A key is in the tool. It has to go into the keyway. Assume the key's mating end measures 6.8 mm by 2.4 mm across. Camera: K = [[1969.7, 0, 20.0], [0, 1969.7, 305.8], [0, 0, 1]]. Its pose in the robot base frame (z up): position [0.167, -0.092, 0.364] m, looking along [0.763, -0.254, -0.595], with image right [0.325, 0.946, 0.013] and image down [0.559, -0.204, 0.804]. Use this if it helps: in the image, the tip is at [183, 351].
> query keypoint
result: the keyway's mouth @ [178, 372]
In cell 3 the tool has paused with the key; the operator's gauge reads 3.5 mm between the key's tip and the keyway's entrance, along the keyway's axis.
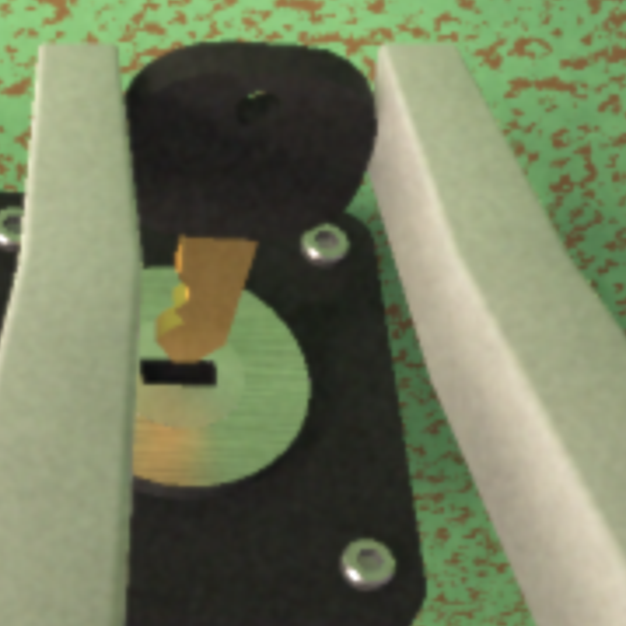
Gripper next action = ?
It's lined up and straight, so guide it straight in.

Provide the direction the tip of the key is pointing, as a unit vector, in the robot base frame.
[0.91, -0.42, 0.00]

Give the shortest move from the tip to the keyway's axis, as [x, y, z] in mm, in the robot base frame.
[0.1, 0.1, 0.0]

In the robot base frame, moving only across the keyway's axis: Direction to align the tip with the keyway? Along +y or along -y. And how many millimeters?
0 mm
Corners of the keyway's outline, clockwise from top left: [139, 358], [215, 361], [217, 387], [141, 384]
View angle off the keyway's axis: 36°
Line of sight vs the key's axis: 37°
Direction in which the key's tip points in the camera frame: [-0.10, 0.59, 0.80]
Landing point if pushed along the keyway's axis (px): [177, 372]
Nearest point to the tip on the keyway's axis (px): [184, 351]
